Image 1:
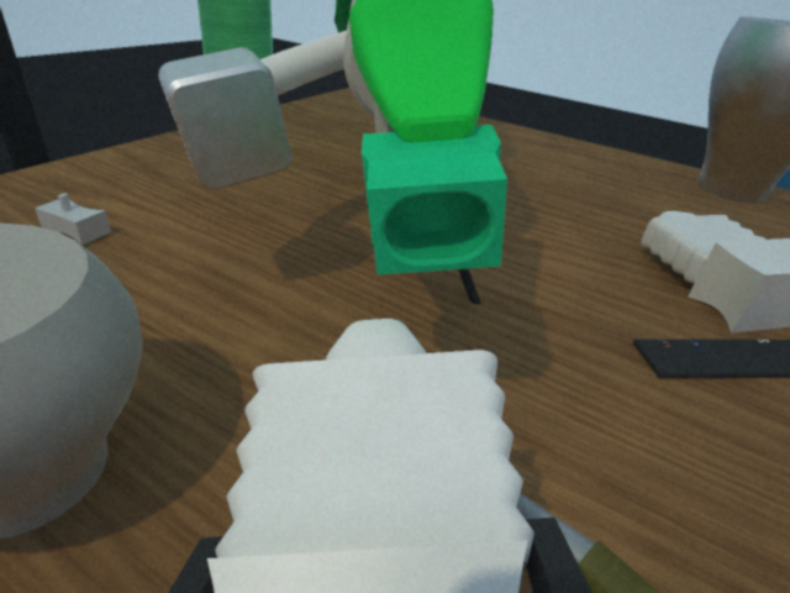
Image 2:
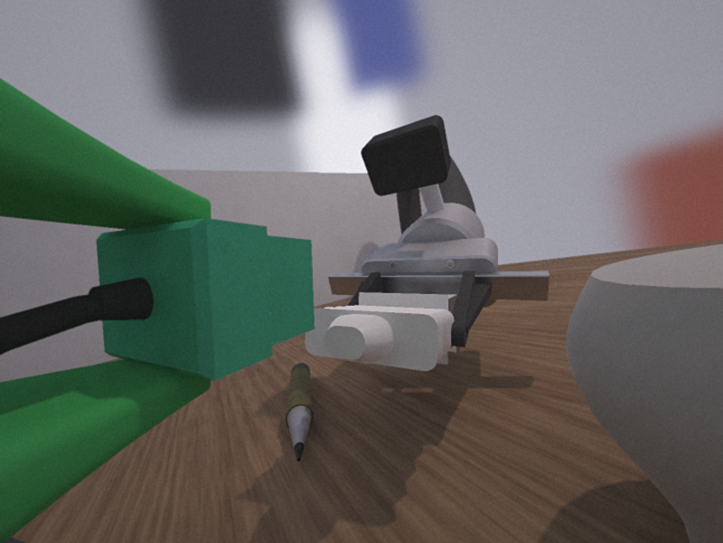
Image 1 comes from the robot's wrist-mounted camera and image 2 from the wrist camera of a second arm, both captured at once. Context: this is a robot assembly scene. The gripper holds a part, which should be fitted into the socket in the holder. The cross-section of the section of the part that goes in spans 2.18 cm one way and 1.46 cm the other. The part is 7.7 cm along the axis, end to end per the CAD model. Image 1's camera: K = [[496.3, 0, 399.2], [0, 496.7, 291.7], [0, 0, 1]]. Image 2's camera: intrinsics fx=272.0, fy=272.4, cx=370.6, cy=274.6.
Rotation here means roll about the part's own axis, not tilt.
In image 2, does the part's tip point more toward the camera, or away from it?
toward
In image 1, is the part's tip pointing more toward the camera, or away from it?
away
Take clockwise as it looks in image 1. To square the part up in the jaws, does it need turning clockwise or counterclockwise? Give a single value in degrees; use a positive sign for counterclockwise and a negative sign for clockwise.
0
